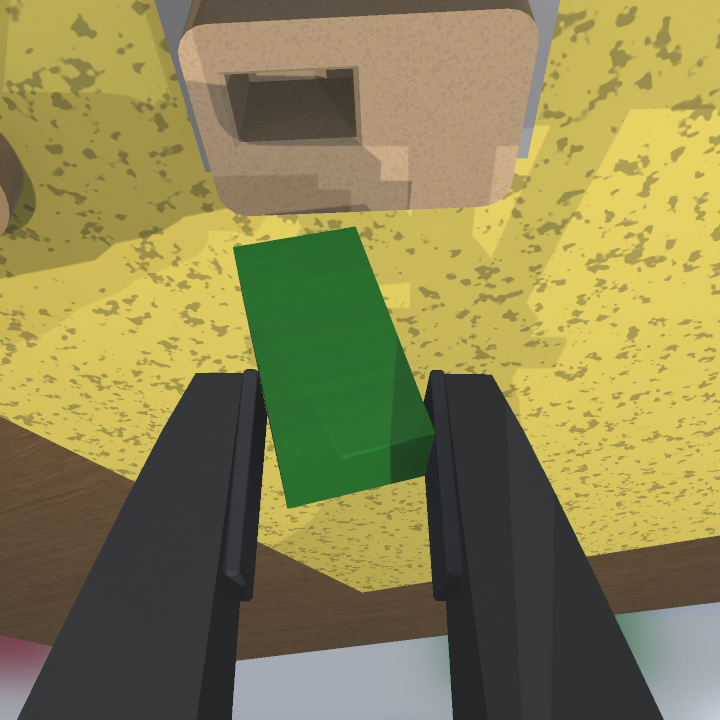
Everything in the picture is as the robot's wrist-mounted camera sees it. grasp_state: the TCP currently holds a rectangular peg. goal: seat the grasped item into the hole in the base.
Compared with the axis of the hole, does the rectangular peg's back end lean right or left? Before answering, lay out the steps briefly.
Tip at (297, 263)
30 mm back along its center line: (336, 396)
If it were straight, that would be at (288, 403)
The difference has a component of 47.4 px right
At about 6.38 px/mm, that's 47.4 / 6.38 = 7.4 mm
Its back end leans asin(7.4 / 30) = 14° that way, so its tip points left
Answer: Right
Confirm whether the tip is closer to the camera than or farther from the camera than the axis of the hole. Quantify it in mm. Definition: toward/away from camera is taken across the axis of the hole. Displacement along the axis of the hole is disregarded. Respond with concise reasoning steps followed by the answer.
Tip at (297, 263), hole at (293, 110)
Gap along the axis ≈ 20.5 mm
Pushed straight in, it lands at (302, 189)
Its miss has a component of 77.2 px farther from the camera
Scale that way ≈ 4.39 px/mm
Offset = 77.2 / 4.39 = 17.6 mm
Answer: Farther, 17.6 mm
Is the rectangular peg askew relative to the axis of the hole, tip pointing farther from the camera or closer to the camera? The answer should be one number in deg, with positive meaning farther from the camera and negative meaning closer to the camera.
3
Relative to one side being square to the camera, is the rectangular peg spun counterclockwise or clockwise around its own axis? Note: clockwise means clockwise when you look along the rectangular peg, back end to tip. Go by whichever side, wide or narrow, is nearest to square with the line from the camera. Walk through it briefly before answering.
Across its tip, its midline runs from (237, 274) to (355, 253)
Square to the camera, that would run from (239, 279) to (354, 247)
So it's rolled about 8° clockwise
Answer: Clockwise
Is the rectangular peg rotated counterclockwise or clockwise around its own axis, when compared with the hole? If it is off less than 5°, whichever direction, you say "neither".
neither
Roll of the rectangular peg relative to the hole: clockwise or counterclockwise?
Clockwise
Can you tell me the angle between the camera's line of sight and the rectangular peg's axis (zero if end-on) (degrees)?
46°
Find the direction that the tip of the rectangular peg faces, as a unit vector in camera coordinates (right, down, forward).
[-0.26, -0.78, 0.57]
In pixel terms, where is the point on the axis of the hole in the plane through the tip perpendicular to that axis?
(286, 185)
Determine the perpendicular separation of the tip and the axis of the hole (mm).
17.8 mm
